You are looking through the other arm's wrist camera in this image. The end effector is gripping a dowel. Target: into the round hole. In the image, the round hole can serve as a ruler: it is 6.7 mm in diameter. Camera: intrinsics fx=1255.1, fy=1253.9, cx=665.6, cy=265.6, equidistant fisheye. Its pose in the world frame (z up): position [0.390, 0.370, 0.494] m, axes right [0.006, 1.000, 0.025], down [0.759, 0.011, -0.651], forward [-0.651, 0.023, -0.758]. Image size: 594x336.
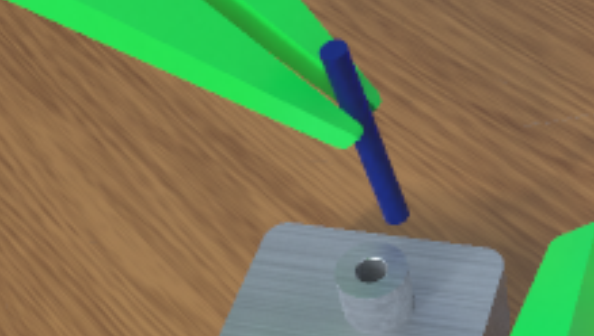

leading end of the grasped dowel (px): (396, 215)
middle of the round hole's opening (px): (371, 269)
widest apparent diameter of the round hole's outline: 32 px
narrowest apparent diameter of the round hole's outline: 24 px
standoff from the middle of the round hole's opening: 2 mm
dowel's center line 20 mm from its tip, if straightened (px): (384, 147)
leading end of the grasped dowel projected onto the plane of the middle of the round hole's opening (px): (398, 222)
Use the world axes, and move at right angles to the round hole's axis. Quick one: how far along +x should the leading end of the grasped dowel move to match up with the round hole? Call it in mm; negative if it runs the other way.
13
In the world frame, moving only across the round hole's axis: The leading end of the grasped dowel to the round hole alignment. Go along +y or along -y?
-y
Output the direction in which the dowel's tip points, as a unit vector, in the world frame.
[-0.07, 0.11, -0.99]
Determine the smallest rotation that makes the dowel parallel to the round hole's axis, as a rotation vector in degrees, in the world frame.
[-6, -4, 0]
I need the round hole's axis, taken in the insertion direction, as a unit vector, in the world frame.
[0.00, 0.00, -1.00]
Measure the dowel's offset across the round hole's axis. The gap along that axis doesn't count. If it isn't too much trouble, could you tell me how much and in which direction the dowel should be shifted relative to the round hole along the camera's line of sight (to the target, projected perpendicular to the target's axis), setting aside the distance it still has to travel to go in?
12 mm toward the camera
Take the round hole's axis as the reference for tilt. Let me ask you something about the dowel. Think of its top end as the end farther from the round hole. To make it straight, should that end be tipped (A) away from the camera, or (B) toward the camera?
A
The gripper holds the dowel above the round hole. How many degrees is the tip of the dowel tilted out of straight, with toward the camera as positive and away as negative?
-2°
